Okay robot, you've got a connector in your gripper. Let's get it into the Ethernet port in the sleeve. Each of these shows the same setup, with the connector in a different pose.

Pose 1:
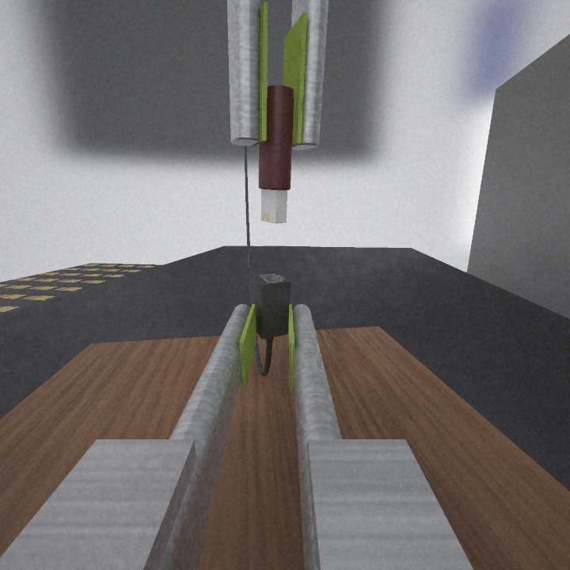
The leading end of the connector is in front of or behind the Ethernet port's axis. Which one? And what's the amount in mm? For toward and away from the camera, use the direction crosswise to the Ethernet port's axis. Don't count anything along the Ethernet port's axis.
in front, 1.4 mm
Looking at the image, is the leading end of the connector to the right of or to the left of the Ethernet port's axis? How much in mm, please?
right, 0.8 mm
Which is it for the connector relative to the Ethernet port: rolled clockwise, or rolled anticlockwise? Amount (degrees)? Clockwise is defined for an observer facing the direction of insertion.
anticlockwise, 14 degrees
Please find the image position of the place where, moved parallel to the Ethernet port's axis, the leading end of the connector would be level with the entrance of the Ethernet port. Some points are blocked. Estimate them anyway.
(272, 279)

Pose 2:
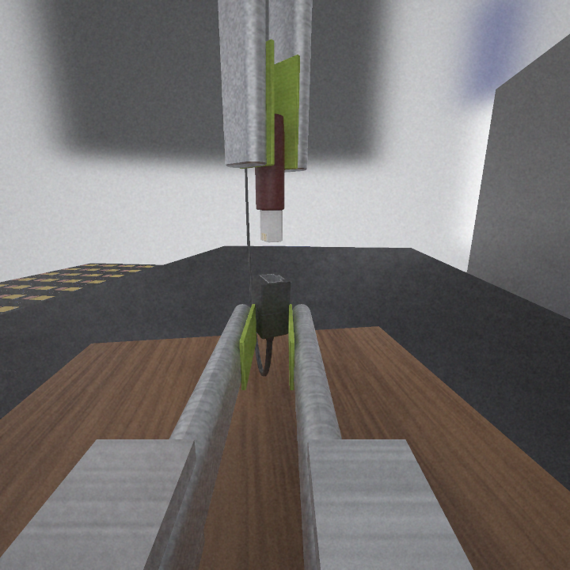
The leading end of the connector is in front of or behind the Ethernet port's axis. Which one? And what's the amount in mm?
in front, 1.4 mm
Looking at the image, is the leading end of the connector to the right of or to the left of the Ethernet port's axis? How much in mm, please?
left, 0.6 mm
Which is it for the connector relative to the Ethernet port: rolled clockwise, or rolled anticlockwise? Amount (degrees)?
clockwise, 2 degrees
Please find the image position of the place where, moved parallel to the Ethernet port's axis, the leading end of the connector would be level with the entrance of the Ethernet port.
(269, 279)

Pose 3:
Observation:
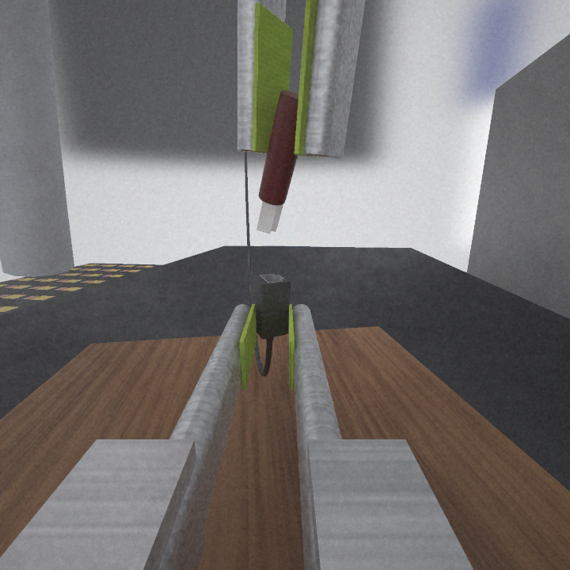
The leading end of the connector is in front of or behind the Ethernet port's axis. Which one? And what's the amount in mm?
in front, 3.2 mm
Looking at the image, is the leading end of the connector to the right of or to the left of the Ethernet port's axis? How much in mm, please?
left, 3.1 mm
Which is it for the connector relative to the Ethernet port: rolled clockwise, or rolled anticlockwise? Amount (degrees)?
clockwise, 29 degrees
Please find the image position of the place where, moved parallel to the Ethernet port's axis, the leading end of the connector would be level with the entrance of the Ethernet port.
(264, 280)
